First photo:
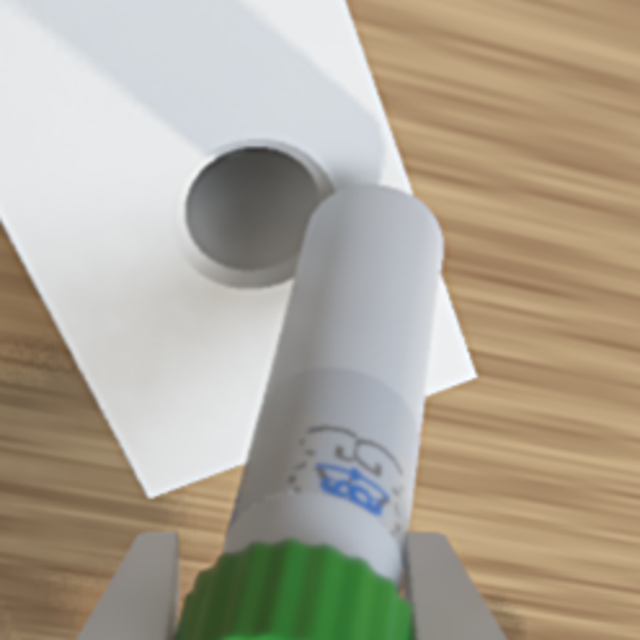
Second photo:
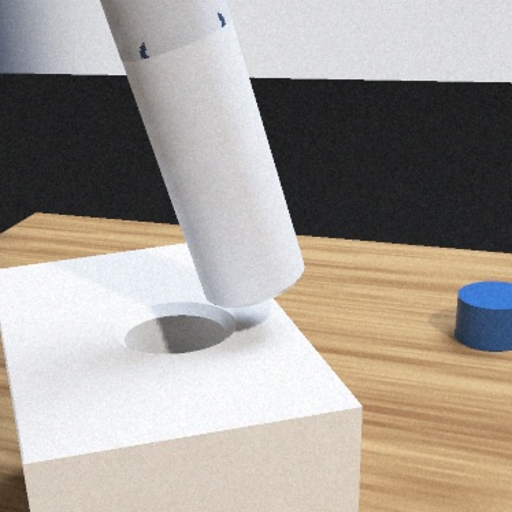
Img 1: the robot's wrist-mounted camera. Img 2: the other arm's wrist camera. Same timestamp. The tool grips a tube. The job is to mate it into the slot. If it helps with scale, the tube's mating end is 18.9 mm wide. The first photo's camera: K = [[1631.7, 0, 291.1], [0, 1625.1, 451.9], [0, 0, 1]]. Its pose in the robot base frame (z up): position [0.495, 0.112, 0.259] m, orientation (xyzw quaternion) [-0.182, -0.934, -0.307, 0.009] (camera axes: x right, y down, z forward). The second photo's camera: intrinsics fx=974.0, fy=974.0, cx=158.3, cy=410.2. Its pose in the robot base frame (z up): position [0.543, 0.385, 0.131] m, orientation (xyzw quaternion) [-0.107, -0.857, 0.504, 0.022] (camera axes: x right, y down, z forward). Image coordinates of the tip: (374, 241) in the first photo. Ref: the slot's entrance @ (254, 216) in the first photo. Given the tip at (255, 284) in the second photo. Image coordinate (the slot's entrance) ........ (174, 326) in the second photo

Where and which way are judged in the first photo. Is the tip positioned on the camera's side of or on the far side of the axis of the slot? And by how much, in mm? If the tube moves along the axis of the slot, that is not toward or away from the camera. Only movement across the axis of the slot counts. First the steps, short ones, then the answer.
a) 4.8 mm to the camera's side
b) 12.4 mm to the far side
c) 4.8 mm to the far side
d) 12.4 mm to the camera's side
The first photo: tip at (374, 241), slot at (254, 216)
The second photo: tip at (255, 284), slot at (174, 326)
Let g be the gap along the axis, d the offset away from the first photo's camera, and s the offset to the right in the first photo
s ≈ 14.9 mm
In the first photo it looks 7.3 mm out along the axis: 0.46 g + 0.89 d - 0.06 s = 7.3
In the second photo it looks 6.6 mm out along the axis: 0.91 g - 0.41 d + 0.05 s = 6.6
Solving: g = 8.6 mm, d = 4.8 mm
So: c
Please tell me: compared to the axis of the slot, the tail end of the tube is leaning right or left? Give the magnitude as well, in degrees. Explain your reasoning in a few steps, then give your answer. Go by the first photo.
Tip at (374, 241)
50 mm back along its center line: (332, 460)
If it were straight, that would be at (450, 447)
The difference has a component of 116.7 px left
At about 8.86 px/mm, that's 116.7 / 8.86 = 13.2 mm
Its tail end leans asin(13.2 / 50) = 15° that way, so its tip points right
So: 15° left
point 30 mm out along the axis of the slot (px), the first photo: (281, 323)
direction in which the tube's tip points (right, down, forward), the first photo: [0.14, -0.60, 0.79]
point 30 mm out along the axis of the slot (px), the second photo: (163, 171)
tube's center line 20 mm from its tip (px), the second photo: (222, 183)
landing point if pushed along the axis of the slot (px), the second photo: (256, 327)
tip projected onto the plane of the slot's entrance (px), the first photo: (364, 213)
